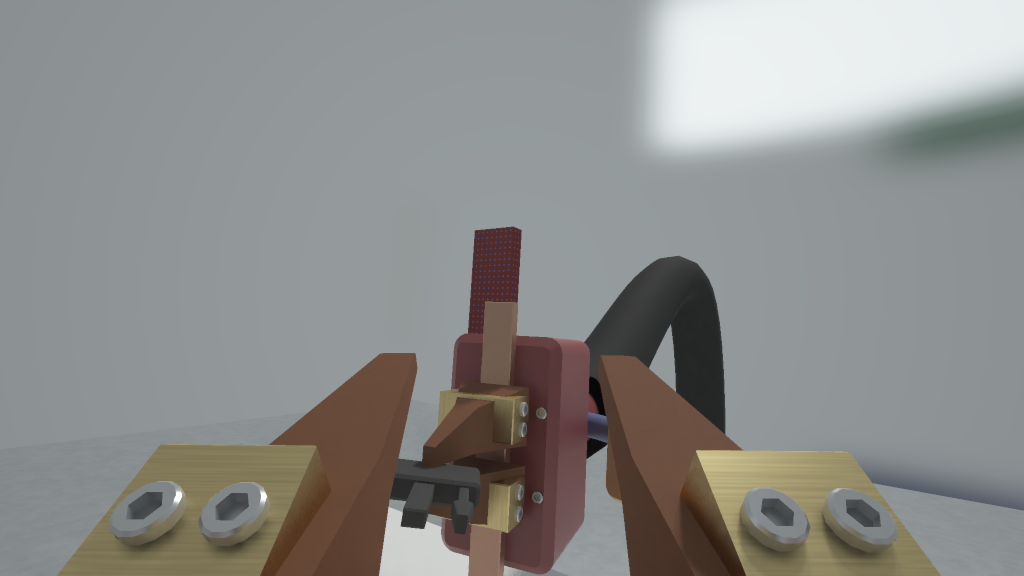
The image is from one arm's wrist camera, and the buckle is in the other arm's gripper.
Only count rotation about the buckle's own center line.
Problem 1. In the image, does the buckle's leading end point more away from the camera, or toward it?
toward
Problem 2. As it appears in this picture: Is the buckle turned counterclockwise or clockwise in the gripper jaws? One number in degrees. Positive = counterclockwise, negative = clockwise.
-5
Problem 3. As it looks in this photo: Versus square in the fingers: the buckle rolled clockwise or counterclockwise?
clockwise
